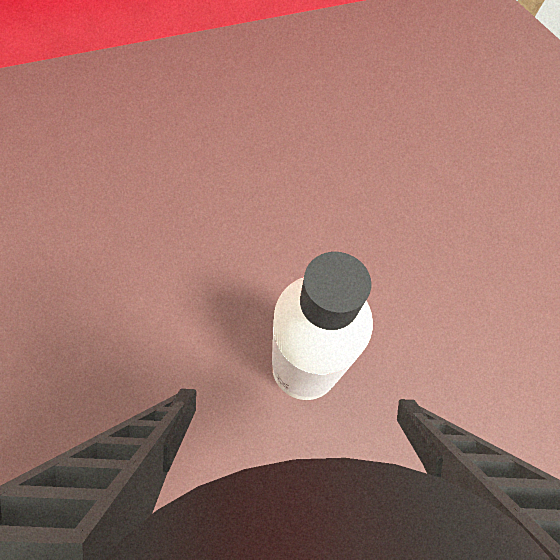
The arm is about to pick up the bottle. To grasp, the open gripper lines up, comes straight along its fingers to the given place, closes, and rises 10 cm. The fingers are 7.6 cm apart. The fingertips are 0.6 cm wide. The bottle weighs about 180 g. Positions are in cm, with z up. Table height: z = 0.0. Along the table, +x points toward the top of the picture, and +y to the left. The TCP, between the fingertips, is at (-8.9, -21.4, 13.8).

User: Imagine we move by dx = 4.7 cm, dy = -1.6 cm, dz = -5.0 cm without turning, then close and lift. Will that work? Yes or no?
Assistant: Yes

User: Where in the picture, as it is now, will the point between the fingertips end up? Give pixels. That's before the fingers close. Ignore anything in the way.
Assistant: (318, 329)

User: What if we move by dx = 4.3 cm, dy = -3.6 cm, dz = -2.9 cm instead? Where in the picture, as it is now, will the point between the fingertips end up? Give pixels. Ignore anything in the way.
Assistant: (363, 323)

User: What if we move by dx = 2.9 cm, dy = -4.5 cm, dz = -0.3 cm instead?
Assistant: (402, 335)
